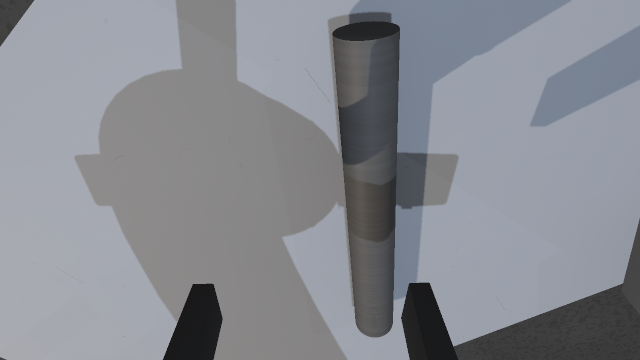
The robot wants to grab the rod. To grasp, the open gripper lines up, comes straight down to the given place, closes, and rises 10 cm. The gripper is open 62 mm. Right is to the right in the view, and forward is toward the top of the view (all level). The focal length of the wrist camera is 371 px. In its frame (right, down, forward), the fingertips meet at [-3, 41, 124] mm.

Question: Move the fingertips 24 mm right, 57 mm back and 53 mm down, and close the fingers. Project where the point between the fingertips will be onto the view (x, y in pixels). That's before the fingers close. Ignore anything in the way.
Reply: [359, 281]

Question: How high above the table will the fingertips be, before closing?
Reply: 6 mm

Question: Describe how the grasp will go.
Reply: It's held firmly, and lifts cleanly.
